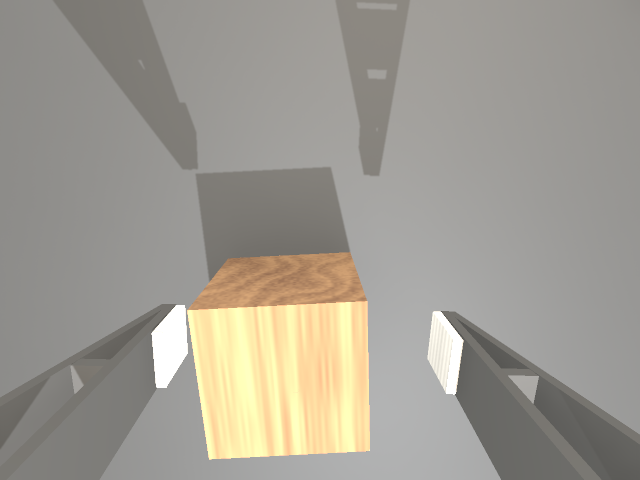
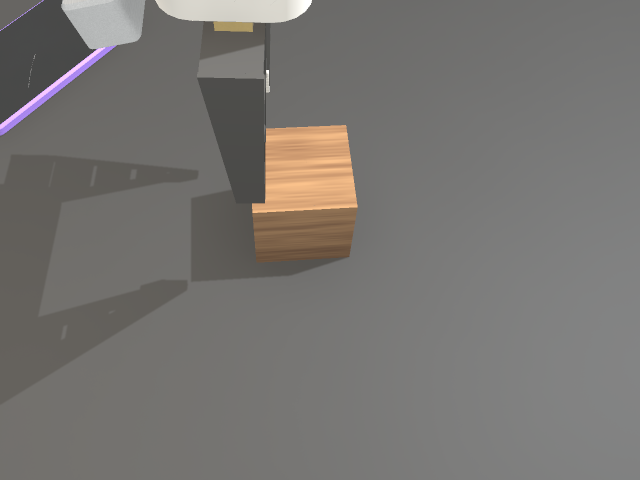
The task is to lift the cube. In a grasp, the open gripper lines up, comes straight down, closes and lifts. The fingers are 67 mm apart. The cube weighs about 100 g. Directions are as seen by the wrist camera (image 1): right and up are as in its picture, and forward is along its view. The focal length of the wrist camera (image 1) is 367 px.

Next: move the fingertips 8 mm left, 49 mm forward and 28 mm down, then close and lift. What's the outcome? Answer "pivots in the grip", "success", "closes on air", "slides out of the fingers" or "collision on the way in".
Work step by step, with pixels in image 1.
Open fingertips: [210, 368] and [374, 372]
Their height above the table: 27 mm
Way in: clear.
The fingers overlap it by 28 mm from their tips.
Width at the pads: 56 mm
Once gripped, the pads press on it about 5° from head-on.
Weight: about 100 g
Center of mass: [289, 341], 13 mm horizontally from the middle of where it's gripped
The pads can hold that.
Answer: success
